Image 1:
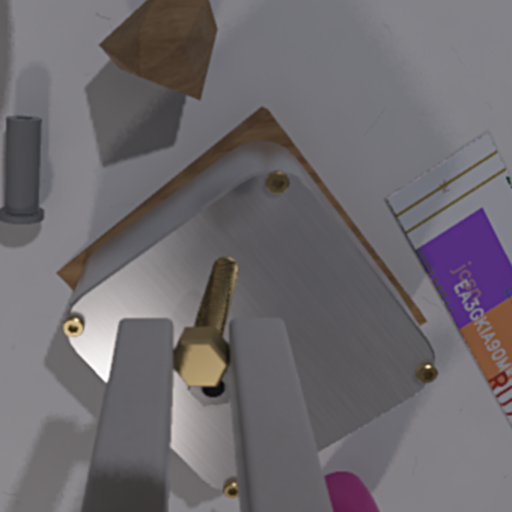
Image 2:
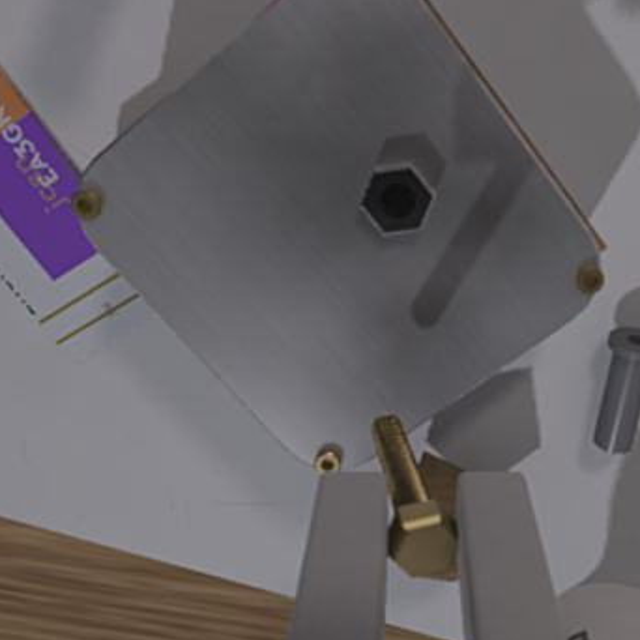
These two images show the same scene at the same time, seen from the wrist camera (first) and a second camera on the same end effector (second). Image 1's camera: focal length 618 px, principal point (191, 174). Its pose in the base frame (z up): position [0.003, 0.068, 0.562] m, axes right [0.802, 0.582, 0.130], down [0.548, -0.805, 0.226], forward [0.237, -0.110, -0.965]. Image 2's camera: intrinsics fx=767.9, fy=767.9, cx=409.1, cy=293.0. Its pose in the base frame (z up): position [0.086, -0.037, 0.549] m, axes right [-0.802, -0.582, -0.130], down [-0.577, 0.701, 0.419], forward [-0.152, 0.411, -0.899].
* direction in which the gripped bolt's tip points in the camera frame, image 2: [-0.18, -0.32, 0.93]
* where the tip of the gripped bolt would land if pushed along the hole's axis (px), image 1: (223, 249)

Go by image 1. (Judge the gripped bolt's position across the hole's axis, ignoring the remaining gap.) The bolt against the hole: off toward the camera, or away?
toward the camera

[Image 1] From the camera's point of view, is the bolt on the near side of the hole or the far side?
The near side.
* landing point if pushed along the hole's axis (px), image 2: (387, 403)
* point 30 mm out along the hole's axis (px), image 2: (394, 247)
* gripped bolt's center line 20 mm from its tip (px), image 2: (406, 487)
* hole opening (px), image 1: (213, 387)
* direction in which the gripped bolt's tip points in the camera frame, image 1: [0.18, -0.33, 0.93]
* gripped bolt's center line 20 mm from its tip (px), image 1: (212, 315)
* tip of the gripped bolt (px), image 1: (226, 267)

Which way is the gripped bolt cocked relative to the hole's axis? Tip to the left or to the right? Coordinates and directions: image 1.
right

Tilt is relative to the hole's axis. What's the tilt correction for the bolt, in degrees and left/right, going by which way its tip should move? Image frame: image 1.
11° left
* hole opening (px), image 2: (397, 201)
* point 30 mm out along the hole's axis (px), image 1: (217, 479)
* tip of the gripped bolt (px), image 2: (386, 427)

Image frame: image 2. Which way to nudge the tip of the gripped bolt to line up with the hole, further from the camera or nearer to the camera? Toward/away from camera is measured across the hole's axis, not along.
nearer

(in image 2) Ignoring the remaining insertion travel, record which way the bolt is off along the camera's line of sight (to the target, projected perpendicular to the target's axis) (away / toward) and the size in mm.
Away, 39.8 mm
